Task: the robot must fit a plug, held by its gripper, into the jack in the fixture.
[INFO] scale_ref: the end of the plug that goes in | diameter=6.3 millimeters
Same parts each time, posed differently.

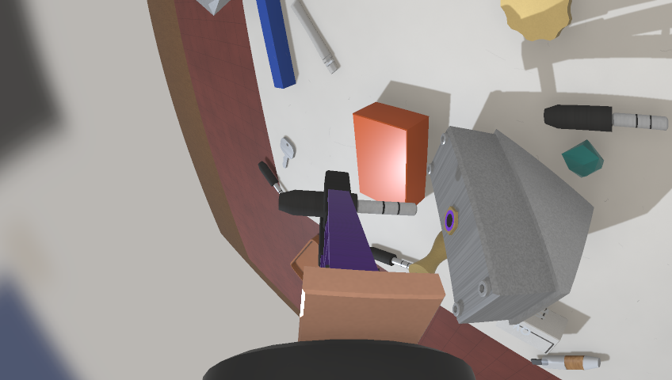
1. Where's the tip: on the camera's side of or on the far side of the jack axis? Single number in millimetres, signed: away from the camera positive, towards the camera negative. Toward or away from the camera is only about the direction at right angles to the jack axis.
5.5
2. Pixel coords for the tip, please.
(415, 209)
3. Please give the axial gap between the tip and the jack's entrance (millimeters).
16.4

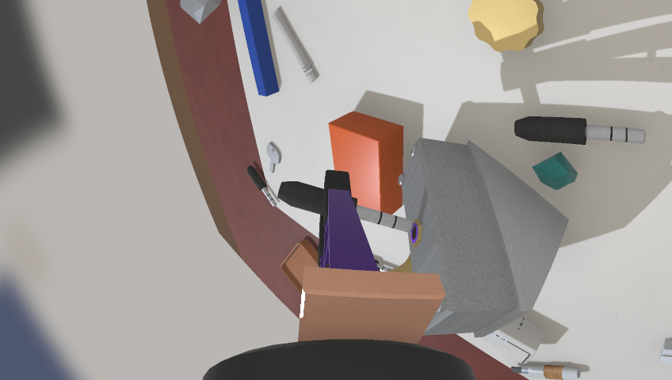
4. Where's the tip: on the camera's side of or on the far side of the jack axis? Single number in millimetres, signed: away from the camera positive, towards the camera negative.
-0.4
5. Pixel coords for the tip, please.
(411, 226)
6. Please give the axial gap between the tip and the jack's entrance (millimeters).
1.9

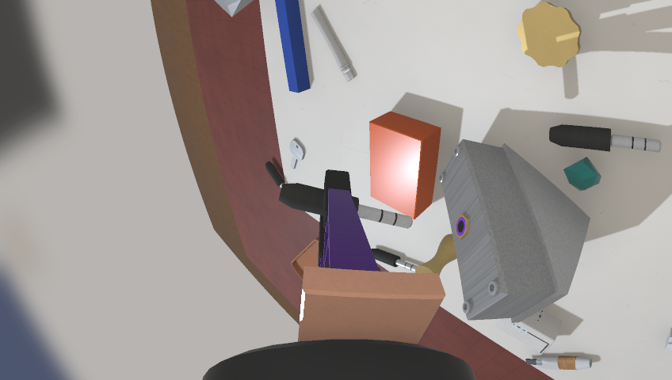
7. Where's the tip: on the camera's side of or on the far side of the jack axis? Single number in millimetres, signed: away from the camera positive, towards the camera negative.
-1.1
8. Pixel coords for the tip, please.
(410, 222)
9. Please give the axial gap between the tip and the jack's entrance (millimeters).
29.9

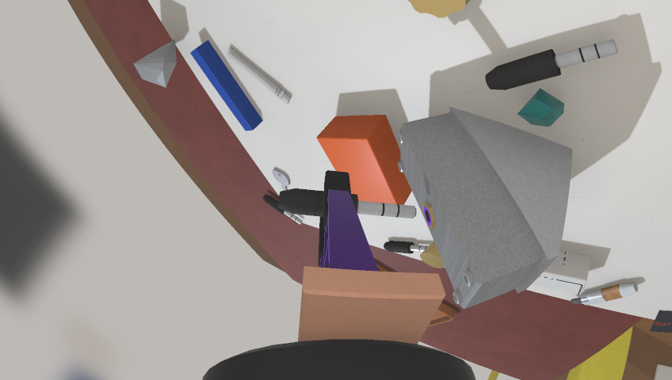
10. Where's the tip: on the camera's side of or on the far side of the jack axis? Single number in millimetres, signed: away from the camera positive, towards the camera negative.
-2.4
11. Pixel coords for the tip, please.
(415, 212)
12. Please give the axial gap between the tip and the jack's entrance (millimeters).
6.4

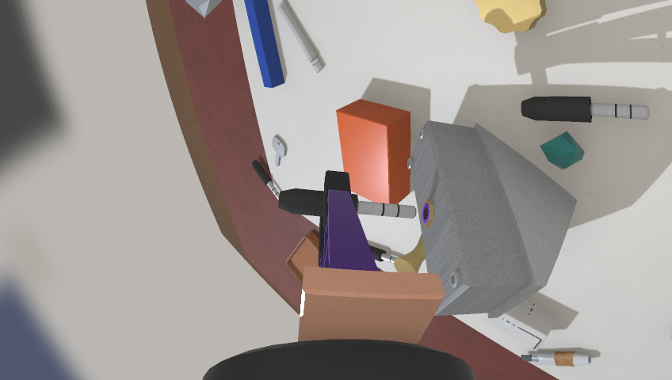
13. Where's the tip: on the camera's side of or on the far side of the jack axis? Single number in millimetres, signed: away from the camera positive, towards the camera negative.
1.3
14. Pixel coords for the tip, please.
(415, 212)
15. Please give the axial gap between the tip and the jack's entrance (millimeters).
5.3

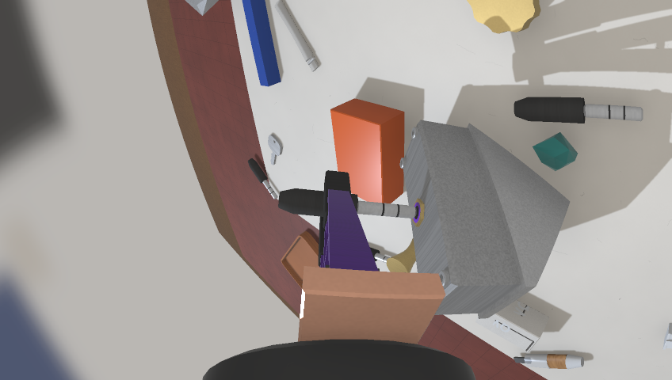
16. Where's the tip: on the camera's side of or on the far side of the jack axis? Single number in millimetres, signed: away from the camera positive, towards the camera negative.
0.0
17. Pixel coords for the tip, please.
(415, 212)
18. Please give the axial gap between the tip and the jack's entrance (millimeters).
0.8

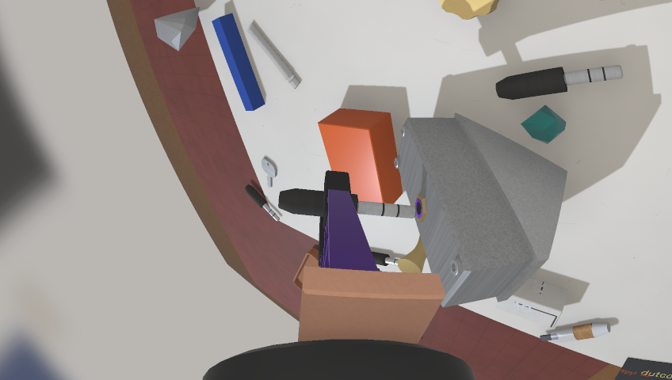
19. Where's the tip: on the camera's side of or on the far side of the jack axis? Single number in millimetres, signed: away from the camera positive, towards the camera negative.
-0.5
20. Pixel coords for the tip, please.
(415, 212)
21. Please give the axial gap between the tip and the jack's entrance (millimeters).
2.3

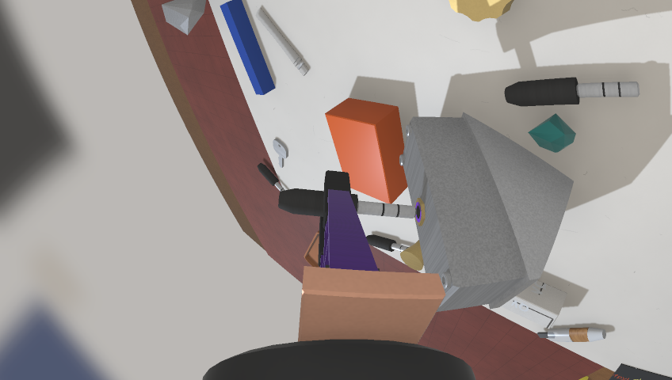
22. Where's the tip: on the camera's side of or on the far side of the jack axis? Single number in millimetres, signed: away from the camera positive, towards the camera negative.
-1.5
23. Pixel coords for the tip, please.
(415, 212)
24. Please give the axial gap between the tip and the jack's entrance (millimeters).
2.1
